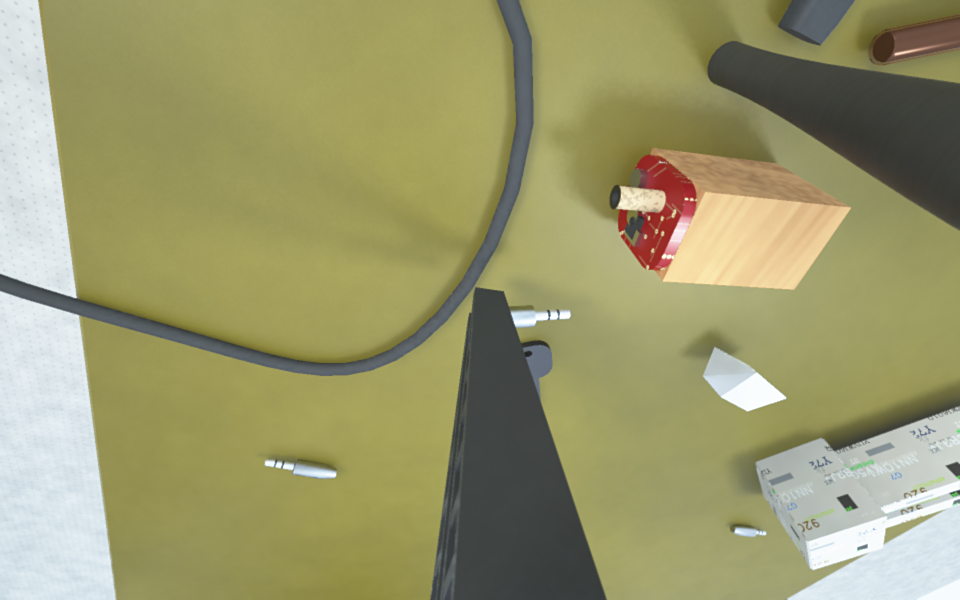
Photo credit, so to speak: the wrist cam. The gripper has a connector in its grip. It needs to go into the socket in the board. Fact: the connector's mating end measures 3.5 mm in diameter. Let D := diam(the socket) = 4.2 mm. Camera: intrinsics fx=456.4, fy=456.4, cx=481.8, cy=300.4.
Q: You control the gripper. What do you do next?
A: Tilt the connector's back end 5° toward the top of the picture and 3° to the far side, pivoting on its tip. Move the connector 39.3 mm toward the top of the picture and 18.4 mm to the near side. Then push it straight in.
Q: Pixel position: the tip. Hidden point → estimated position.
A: x=569, y=313
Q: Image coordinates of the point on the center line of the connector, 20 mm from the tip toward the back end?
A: x=515, y=317
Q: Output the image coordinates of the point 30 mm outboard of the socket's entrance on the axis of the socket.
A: x=521, y=187
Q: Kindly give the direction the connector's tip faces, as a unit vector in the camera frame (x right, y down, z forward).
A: [0.97, -0.05, 0.23]
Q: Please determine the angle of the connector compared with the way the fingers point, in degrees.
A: 79°
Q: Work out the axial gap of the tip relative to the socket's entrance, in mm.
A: 4.0 mm
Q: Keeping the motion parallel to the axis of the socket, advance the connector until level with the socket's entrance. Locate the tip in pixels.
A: x=579, y=314
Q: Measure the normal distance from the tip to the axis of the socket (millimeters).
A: 43.4 mm
